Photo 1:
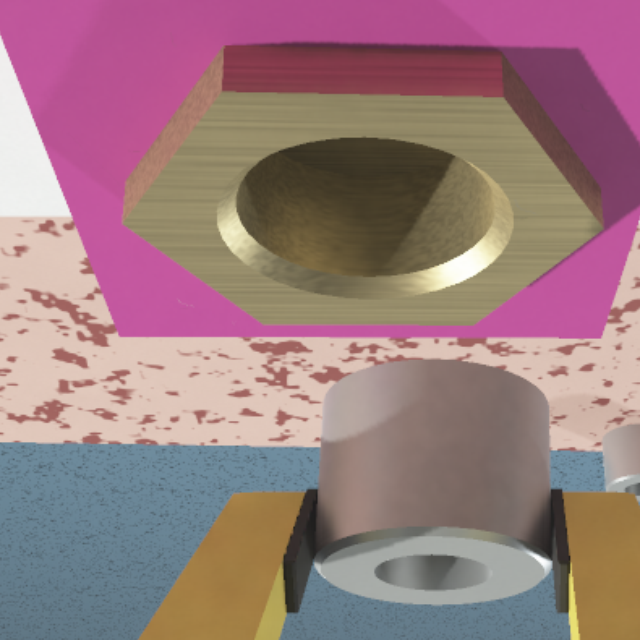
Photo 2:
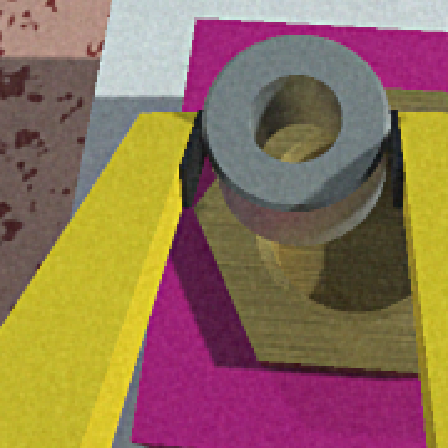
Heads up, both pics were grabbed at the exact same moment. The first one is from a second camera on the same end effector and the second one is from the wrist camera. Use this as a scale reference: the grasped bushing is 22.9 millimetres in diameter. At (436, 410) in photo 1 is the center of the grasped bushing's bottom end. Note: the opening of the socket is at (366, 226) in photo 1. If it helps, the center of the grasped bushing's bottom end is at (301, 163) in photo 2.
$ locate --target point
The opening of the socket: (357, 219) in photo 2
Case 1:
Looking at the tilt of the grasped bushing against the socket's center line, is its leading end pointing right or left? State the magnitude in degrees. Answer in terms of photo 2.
left, 2 deg
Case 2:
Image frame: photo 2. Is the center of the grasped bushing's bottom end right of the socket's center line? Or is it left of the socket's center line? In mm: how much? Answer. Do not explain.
left, 6 mm
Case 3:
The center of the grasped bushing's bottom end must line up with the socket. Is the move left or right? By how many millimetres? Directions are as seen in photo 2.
right, 6 mm
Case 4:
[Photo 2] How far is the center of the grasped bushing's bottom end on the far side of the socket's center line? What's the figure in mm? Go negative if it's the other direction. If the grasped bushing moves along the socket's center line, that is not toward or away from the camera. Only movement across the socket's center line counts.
3
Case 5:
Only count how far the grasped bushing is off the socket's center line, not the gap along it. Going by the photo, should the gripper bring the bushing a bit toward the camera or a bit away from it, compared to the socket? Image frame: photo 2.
A bit toward the camera, 3 mm.
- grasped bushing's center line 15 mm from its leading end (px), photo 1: (433, 550)
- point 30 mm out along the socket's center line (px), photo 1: (366, 490)
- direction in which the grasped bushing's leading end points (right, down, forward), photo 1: [0.00, -0.92, 0.40]
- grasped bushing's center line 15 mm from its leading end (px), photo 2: (296, 124)
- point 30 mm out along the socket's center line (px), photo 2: (349, 155)
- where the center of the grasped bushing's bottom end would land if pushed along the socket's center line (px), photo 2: (312, 205)
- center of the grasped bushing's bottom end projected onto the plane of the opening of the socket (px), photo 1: (432, 235)
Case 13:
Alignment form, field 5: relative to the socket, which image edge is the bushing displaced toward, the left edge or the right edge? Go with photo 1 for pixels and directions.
Right edge
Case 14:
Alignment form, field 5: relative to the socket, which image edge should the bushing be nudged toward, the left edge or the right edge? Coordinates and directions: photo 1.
Left edge
